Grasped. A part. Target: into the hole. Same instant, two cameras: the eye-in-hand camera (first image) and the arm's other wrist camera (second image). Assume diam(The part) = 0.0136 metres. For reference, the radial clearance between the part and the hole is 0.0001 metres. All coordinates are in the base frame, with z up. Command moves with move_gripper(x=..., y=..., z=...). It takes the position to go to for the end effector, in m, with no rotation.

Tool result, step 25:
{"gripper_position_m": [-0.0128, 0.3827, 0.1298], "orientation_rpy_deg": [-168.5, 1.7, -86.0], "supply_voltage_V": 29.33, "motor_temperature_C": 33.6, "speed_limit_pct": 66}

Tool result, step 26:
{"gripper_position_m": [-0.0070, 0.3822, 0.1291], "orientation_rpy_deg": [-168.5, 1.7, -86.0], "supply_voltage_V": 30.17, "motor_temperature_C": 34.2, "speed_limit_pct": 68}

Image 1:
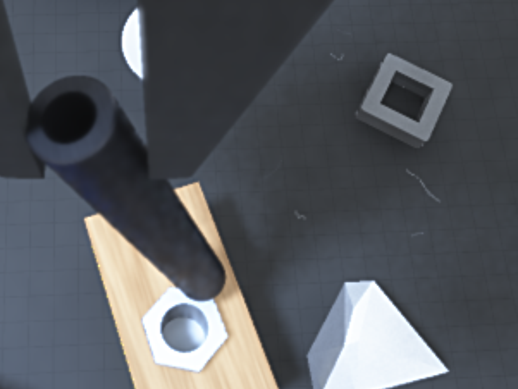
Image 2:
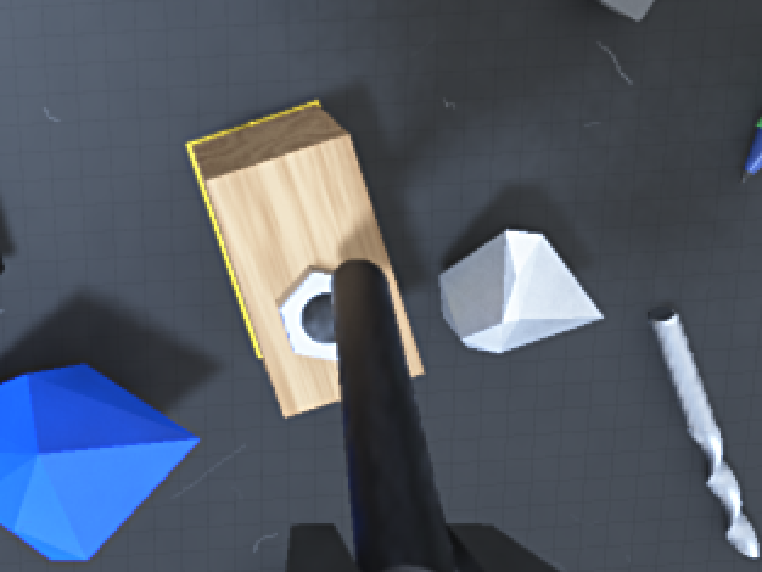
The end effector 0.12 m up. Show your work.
Now at [-0.0070, 0.3822, 0.1291]
Move by [0.0000, 0.0000, 0.1200]
x: -0.0070 + 0.0000 = -0.0070
y: 0.3822 + 0.0000 = 0.3822
z: 0.1291 + 0.1200 = 0.2491
Answer: move_gripper(x=-0.0070, y=0.3822, z=0.2491)
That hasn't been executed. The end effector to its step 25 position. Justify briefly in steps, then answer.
Now at [-0.0070, 0.3822, 0.1291]
Move by [-0.0058, 0.0005, 0.0007]
x: -0.0070 - 0.0058 = -0.0128
y: 0.3822 + 0.0005 = 0.3827
z: 0.1291 + 0.0007 = 0.1298
Answer: move_gripper(x=-0.0128, y=0.3827, z=0.1298)
